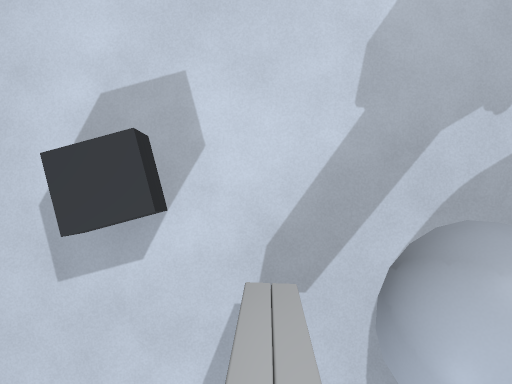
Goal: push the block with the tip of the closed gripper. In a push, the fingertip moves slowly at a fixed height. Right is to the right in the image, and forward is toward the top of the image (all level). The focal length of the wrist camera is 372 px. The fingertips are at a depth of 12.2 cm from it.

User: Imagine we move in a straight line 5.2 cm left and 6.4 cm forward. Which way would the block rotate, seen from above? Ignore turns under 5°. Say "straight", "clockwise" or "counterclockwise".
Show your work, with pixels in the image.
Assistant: The push goes from (270, 299) to (115, 107).
In the image, it goes mostly up.
The center of mass is at (107, 183).
The push's line passes right of the center of mass.
Pushing up, right of the center of mass, turns it counterclockwise.
Answer: counterclockwise
